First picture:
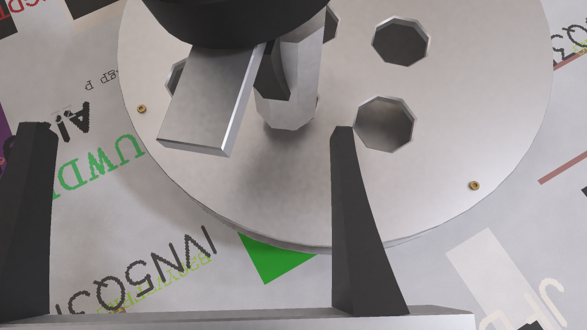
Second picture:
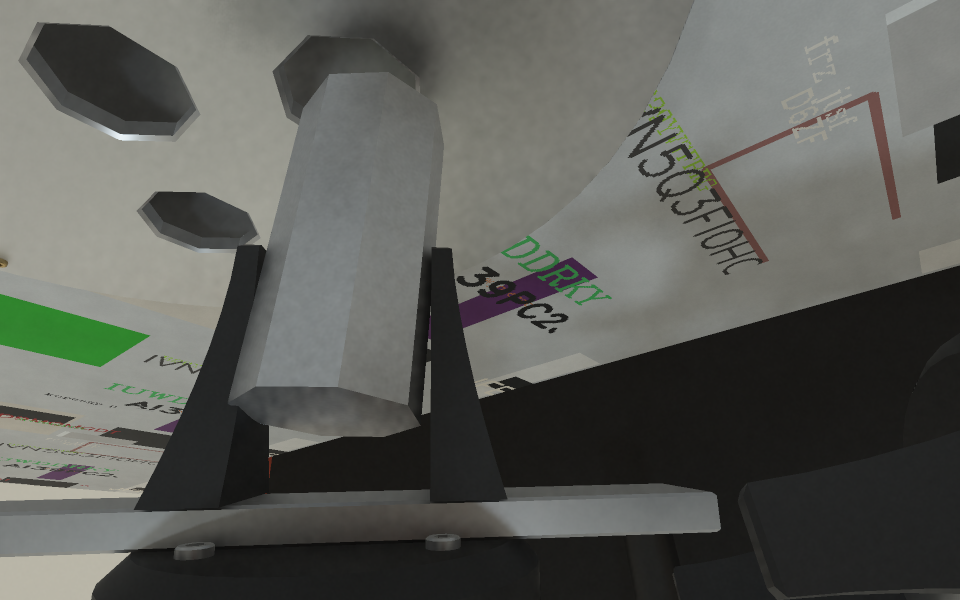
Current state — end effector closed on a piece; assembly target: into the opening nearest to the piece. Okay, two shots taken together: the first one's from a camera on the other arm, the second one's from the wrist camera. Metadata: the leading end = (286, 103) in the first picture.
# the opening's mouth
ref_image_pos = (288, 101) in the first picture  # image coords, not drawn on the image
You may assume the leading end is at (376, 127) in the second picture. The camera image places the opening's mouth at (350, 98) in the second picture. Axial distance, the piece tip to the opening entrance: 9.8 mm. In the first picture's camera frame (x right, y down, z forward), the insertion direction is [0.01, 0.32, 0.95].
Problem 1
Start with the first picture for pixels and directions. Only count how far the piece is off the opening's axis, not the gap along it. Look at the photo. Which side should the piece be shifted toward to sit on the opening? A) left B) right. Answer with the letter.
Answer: B
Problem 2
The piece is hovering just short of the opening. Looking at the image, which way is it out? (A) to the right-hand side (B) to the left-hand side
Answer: B
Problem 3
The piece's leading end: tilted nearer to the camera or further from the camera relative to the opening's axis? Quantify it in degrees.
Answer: Nearer, 4 degrees
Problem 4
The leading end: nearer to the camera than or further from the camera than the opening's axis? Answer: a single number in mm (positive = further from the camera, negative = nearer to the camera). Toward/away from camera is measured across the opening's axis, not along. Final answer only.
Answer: -6.3
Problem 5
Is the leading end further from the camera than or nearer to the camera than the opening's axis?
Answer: Nearer
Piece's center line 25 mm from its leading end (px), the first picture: (286, 74)
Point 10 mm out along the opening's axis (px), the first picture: (288, 92)
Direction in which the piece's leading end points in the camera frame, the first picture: [-0.01, 0.38, 0.92]
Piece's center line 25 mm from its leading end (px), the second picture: (360, 220)
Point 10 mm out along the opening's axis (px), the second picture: (347, 130)
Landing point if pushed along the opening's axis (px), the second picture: (378, 95)
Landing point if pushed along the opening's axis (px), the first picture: (287, 112)
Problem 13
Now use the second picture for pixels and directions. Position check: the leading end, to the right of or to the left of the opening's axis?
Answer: Right
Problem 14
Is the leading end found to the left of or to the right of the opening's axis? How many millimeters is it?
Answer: Right, 6.0 mm
